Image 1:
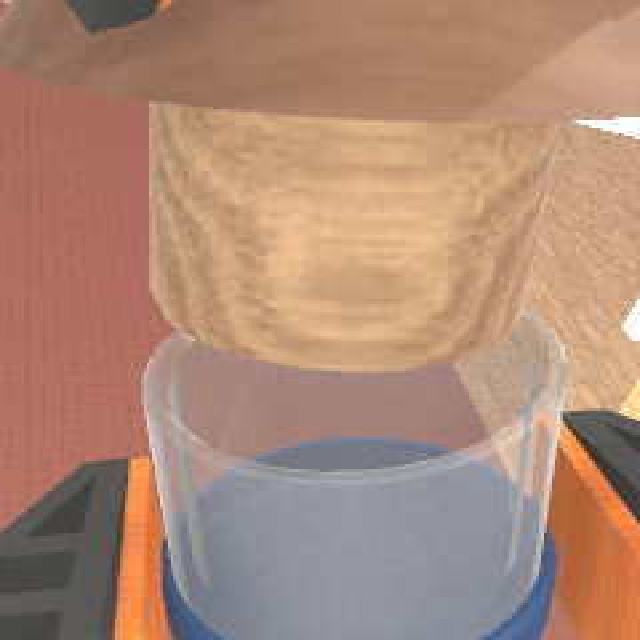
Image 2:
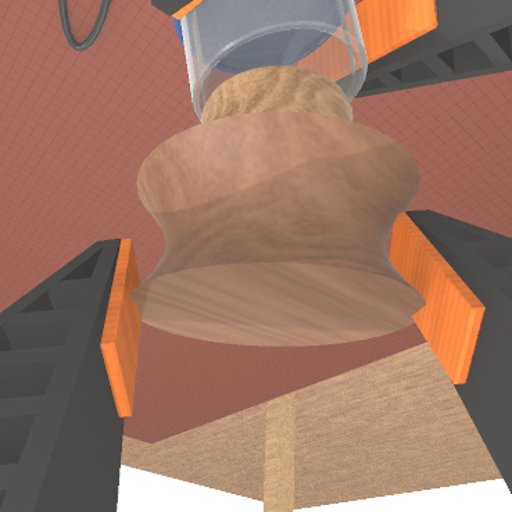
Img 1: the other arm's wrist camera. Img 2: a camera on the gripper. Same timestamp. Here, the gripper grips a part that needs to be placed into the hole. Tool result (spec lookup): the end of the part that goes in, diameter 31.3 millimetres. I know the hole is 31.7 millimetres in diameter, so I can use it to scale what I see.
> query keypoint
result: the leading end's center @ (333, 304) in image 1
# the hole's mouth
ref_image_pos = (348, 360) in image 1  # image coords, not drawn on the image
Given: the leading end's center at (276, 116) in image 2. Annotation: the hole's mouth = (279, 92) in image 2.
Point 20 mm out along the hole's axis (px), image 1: (343, 112)
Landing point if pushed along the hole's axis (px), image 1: (335, 347)
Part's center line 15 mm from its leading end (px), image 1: (352, 110)
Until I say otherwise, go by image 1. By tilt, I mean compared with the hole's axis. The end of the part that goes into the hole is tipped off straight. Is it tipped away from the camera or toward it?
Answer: toward
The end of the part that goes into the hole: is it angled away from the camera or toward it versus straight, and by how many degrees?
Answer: Toward the camera, 8°
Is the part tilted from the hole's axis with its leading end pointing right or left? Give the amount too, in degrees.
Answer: 7° left
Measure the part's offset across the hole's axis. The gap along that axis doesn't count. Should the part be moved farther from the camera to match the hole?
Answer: No
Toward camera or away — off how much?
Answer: 2.3 mm away from the camera.
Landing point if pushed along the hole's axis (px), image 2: (273, 100)
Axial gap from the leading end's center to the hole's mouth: 4.0 mm
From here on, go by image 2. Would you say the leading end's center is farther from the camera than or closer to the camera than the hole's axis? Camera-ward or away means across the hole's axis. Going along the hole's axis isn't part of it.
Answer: Farther
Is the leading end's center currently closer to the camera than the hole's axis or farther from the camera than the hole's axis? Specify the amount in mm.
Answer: 2.1 mm farther
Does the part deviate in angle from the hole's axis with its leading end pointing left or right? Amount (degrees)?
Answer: 10° right
